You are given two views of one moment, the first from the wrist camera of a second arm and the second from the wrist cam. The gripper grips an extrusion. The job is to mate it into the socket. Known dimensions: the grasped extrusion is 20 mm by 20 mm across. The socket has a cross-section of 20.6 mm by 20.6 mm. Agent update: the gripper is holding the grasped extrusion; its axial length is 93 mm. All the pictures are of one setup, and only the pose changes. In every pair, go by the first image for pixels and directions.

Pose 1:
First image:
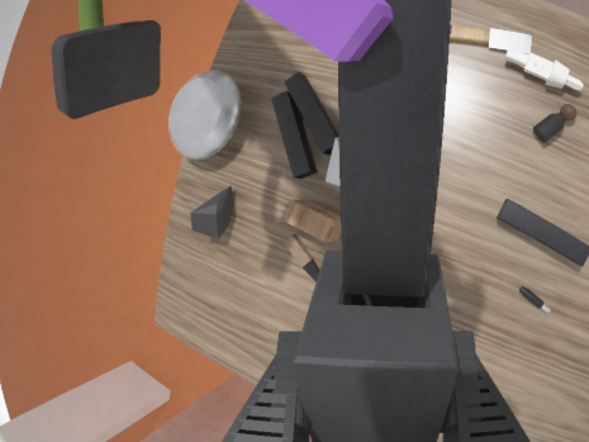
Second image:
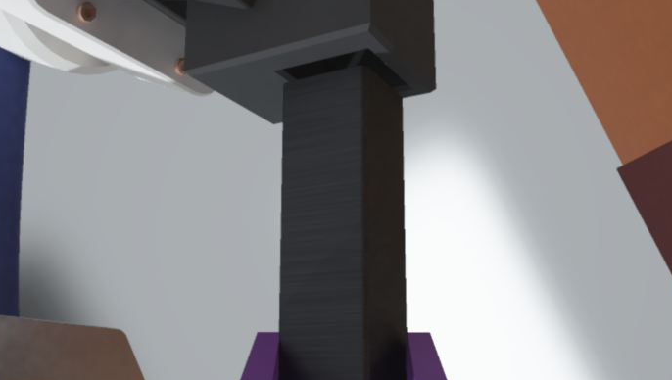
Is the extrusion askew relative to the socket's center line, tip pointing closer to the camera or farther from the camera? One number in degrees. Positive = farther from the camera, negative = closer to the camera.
0
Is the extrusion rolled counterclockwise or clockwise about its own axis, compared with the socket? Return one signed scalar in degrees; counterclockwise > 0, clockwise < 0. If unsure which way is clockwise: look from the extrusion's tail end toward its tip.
0
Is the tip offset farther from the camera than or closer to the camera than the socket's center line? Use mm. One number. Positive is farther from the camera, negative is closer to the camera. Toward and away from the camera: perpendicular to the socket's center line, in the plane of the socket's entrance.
-0.3
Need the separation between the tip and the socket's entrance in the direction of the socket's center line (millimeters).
2.6 mm

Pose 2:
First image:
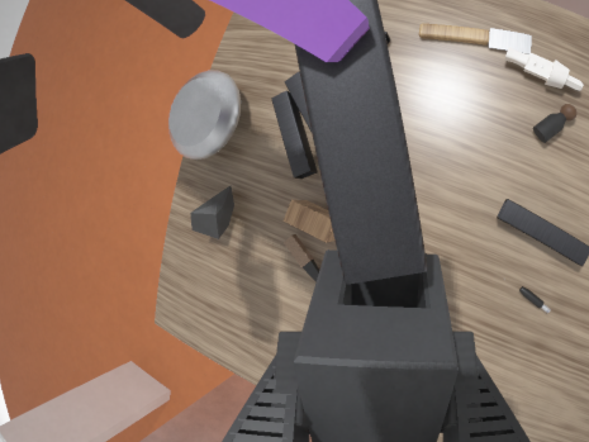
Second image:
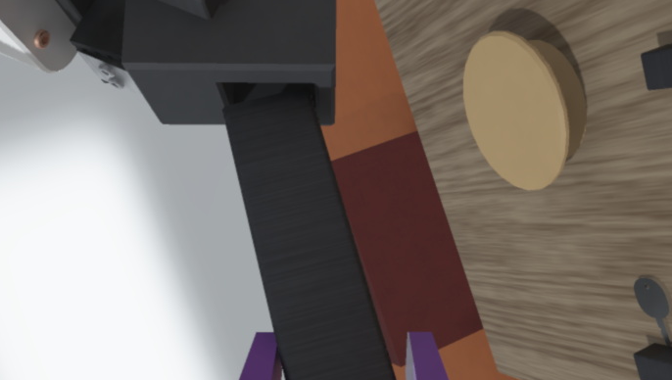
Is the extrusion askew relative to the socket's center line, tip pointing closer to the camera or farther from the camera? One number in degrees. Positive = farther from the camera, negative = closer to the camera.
-15
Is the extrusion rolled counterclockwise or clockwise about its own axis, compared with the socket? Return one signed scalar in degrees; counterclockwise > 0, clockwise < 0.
1
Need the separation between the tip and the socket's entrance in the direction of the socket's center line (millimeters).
4.6 mm

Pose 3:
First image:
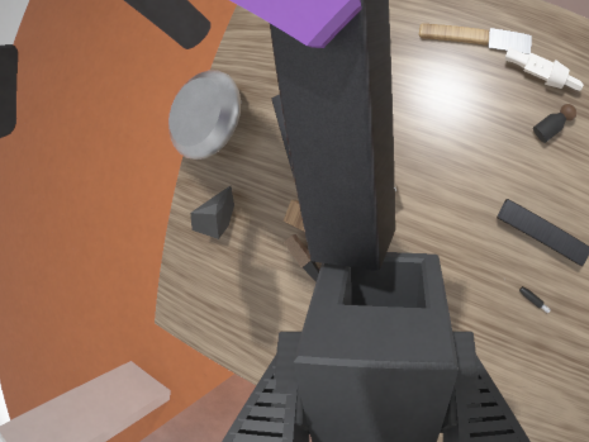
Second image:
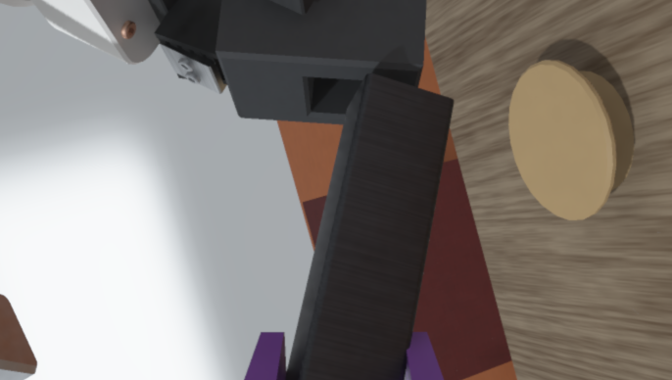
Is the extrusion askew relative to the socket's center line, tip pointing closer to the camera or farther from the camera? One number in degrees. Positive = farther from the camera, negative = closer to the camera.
8
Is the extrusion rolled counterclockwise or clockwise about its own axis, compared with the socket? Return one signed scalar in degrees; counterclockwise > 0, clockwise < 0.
-13
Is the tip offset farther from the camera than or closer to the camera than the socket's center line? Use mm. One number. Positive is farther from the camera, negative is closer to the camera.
11.1
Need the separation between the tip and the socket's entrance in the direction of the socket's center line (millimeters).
4.5 mm
